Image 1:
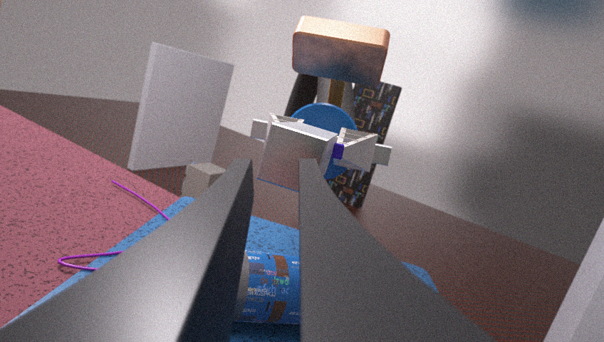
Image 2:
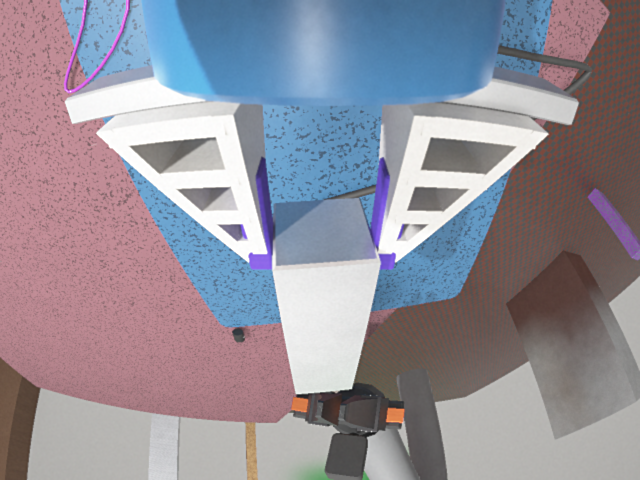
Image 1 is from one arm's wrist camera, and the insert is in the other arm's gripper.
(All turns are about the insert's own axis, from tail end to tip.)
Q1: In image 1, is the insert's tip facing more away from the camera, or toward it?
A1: Toward
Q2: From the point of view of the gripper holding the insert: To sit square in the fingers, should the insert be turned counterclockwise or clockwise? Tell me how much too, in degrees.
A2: Clockwise, 6 degrees
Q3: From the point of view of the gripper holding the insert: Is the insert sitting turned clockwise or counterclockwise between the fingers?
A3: Counterclockwise
